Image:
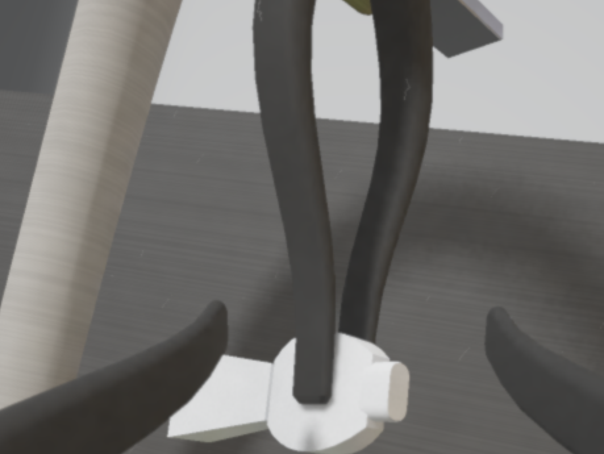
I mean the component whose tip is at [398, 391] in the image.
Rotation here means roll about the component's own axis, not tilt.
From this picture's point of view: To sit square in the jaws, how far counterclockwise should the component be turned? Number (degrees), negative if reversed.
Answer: +4
